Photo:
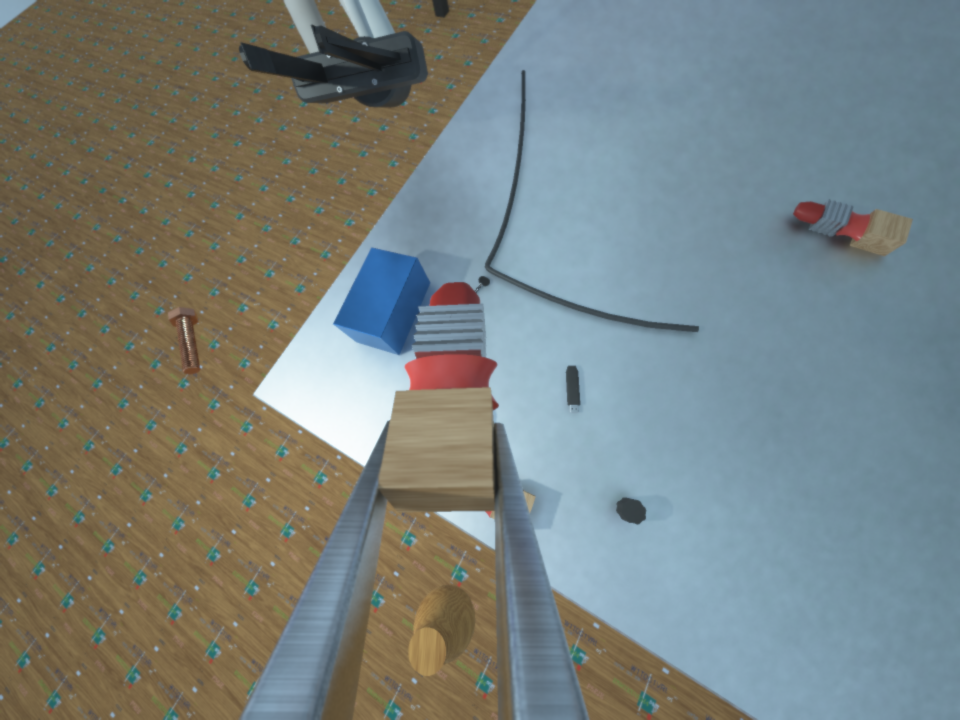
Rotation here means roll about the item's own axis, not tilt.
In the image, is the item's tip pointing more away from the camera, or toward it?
away

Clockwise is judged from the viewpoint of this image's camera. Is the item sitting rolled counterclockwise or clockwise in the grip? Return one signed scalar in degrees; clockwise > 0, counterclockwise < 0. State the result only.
-7

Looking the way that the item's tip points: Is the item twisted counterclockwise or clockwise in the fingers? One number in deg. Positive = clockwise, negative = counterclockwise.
-7

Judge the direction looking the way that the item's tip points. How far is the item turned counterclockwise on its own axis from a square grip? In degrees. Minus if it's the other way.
+7
